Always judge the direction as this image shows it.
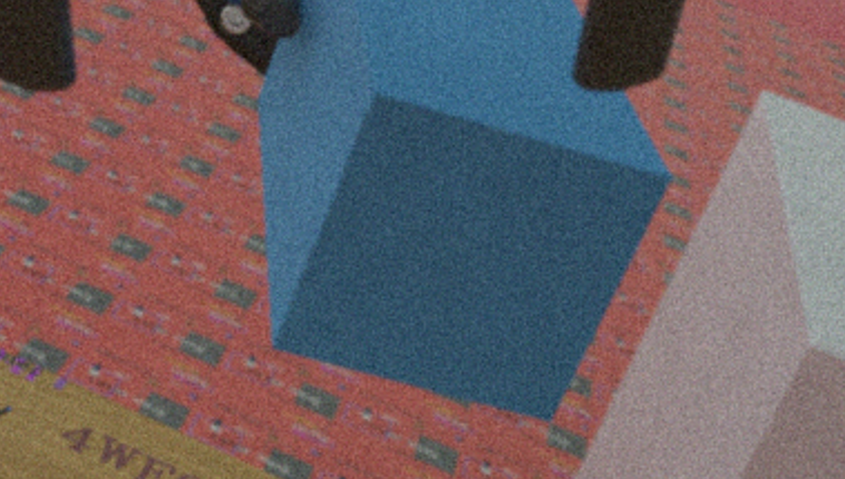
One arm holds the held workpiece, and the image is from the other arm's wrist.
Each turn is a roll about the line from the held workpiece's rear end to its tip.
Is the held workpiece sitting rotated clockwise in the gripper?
no
